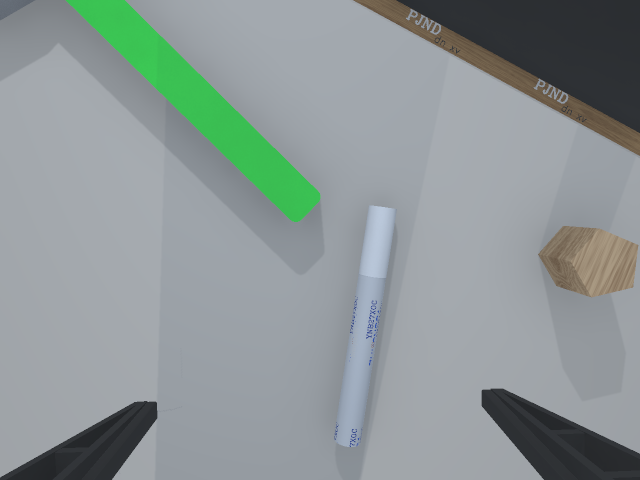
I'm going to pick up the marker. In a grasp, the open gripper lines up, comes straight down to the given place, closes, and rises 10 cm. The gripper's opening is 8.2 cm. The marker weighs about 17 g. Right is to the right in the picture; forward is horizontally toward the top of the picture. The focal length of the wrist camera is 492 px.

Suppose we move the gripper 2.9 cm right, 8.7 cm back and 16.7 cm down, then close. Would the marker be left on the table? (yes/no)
no

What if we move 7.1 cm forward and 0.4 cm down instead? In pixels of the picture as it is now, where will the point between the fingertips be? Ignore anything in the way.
(319, 123)

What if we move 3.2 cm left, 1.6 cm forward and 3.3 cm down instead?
(218, 313)
